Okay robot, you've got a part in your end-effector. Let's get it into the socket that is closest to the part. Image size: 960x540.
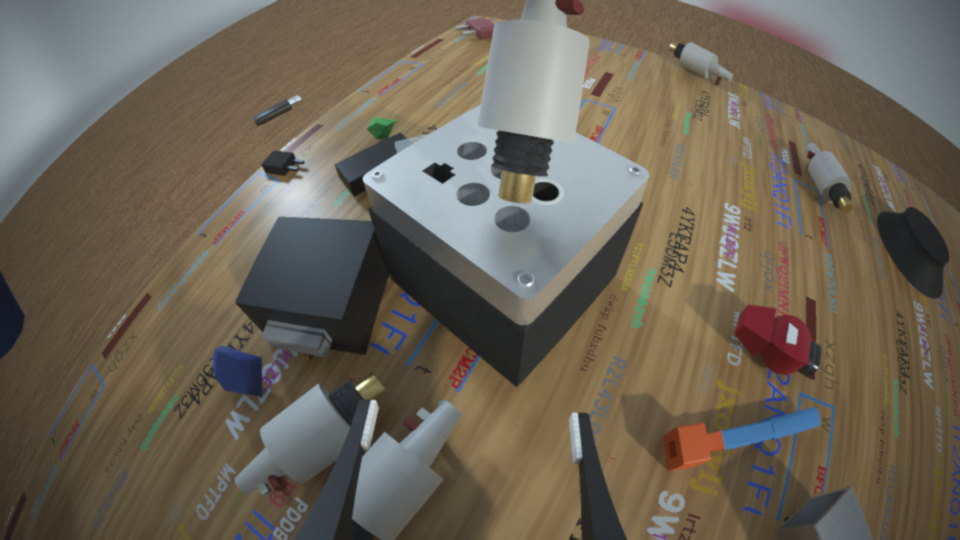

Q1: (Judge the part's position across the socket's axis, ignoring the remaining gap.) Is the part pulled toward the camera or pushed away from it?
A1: pulled
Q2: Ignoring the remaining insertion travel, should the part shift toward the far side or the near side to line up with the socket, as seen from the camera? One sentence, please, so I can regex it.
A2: It should shift toward the far side.
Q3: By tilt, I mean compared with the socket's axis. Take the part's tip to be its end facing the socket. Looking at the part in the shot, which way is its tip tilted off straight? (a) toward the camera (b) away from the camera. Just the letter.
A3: a
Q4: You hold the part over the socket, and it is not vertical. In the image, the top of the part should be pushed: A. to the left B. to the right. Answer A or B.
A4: A
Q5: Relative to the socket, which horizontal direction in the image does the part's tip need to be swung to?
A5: Right
